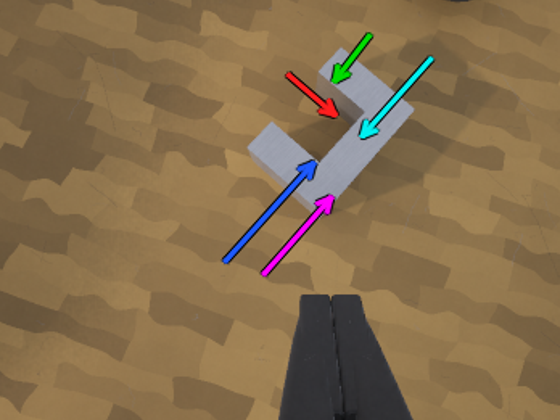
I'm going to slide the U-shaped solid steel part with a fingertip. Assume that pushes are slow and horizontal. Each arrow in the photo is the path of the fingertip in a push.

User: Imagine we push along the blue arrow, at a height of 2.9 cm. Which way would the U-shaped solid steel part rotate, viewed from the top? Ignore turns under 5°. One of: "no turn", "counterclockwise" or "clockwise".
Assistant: no turn
